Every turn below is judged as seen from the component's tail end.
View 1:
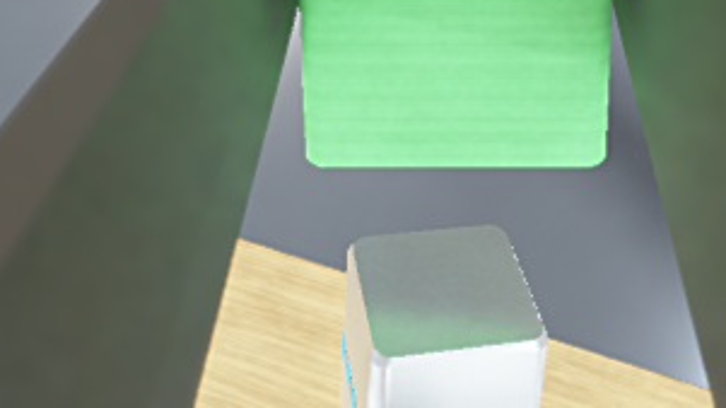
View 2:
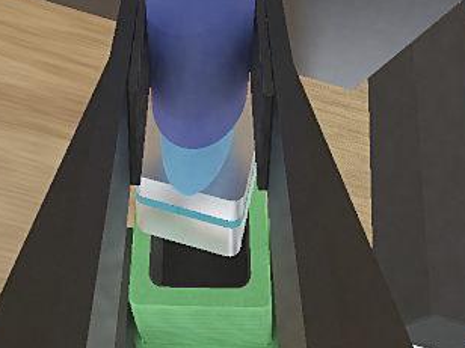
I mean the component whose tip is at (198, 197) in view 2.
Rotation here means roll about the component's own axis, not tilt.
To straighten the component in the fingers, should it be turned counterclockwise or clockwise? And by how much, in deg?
Counterclockwise, 13°
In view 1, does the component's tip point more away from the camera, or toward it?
Toward
